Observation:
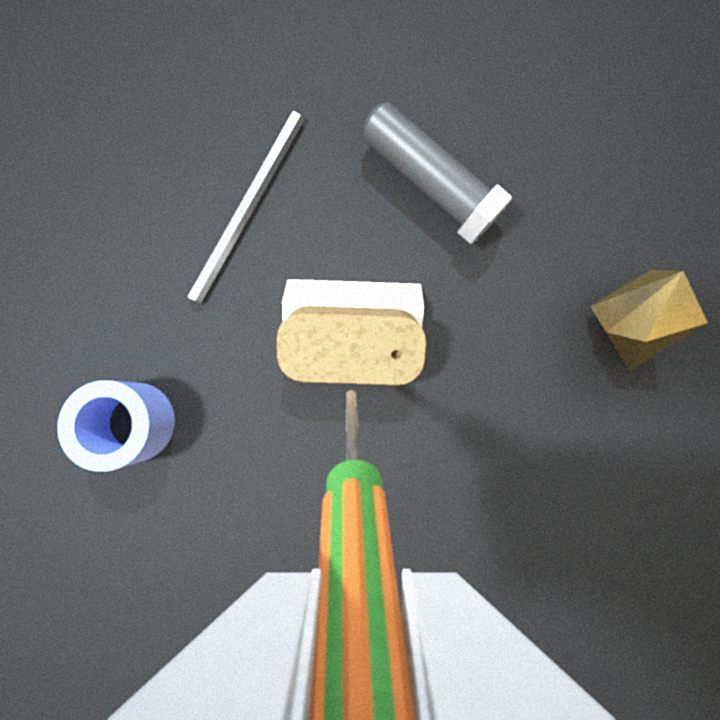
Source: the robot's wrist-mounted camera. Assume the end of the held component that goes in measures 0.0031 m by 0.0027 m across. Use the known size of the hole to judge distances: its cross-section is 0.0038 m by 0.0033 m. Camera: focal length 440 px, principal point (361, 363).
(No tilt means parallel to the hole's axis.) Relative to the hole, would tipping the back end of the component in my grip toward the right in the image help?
No

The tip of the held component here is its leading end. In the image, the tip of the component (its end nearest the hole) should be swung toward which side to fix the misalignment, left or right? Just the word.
right

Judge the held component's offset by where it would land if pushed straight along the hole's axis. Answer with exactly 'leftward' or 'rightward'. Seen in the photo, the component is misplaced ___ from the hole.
leftward

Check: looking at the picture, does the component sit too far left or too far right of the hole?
Too far left

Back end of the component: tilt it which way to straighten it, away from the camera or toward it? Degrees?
Toward the camera, 5.6°

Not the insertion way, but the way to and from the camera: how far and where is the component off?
7 mm too far from the camera

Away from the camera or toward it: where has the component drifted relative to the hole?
Away from it

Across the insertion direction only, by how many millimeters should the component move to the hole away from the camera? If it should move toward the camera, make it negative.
-7 mm
